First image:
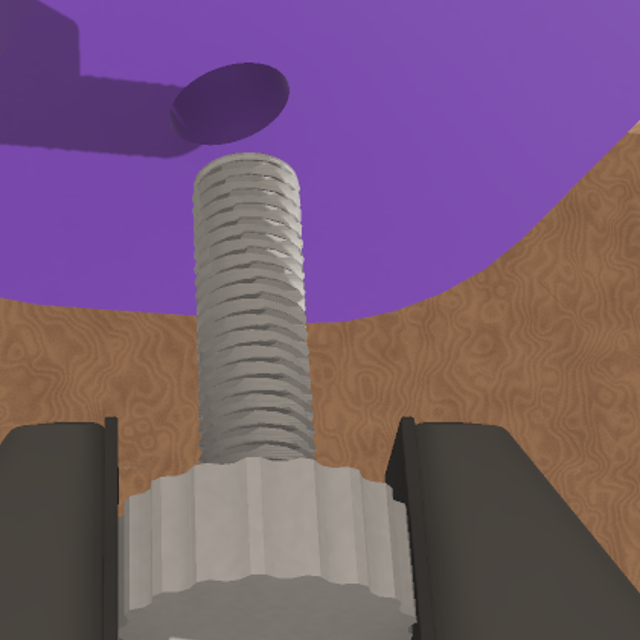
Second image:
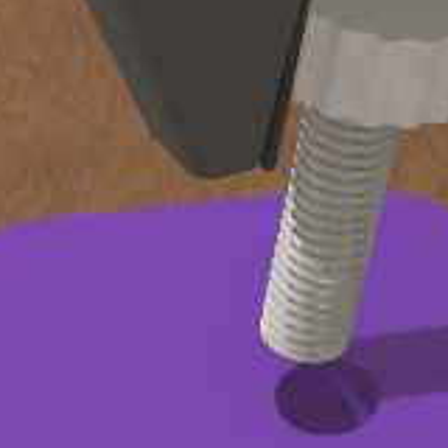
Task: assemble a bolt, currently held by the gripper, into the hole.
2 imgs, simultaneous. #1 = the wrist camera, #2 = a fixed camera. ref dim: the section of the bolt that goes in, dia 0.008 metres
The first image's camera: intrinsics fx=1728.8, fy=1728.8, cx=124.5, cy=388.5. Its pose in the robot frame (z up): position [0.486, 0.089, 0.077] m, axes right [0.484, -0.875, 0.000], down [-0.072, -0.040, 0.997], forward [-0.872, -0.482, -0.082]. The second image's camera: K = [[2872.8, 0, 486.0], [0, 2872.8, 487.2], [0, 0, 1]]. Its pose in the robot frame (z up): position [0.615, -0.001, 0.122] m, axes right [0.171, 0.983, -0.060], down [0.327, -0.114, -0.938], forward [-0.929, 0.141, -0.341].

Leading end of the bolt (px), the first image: (245,182)
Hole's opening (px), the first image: (229,105)
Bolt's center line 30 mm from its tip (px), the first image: (261,551)
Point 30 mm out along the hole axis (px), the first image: (348,455)
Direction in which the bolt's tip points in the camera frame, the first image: [0.00, -0.86, 0.50]
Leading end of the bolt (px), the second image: (303,335)
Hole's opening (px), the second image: (327,396)
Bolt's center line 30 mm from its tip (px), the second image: (370,38)
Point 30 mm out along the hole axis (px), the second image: (322,130)
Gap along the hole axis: 5 mm
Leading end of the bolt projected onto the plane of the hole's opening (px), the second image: (305,374)
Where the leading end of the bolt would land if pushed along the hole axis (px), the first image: (228,132)
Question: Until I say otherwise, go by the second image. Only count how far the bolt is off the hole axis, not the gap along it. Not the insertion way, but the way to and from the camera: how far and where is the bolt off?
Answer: 3 mm too far from the camera
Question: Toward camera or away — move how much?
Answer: 3 mm toward the camera.
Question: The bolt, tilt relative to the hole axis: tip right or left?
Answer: Left
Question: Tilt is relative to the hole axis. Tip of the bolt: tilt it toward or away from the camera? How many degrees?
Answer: Away, 7°
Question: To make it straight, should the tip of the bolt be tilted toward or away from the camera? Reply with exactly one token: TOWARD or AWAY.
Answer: AWAY
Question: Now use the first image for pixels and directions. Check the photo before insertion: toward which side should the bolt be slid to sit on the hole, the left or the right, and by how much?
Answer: The right, 1 mm
